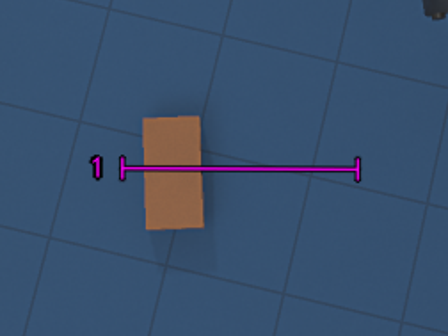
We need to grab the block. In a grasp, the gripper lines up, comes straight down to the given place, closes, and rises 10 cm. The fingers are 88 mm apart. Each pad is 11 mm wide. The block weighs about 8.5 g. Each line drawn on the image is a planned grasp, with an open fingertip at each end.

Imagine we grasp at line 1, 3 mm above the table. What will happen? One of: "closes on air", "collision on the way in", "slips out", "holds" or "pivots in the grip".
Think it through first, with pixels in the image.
Open fingertips: [122, 168] and [357, 169]
Way in: clear.
The fingers overlap it by 8 mm from their tips.
Width at the pads: 20 mm
Once gripped, the pads press on it head-on.
Weight: about 8.5 g
Center of mass: [173, 173], 2 mm horizontally from the middle of where it's gripped
The pads can hold that.
Answer: holds
